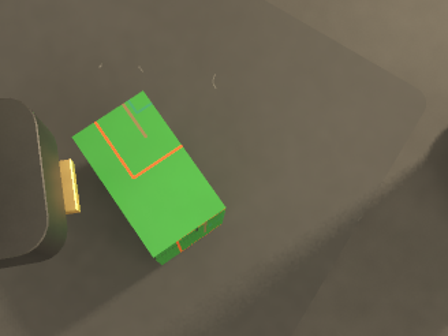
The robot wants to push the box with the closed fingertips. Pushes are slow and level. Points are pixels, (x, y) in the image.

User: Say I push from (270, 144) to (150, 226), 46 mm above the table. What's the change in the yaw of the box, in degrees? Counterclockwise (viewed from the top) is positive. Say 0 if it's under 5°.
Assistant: -54
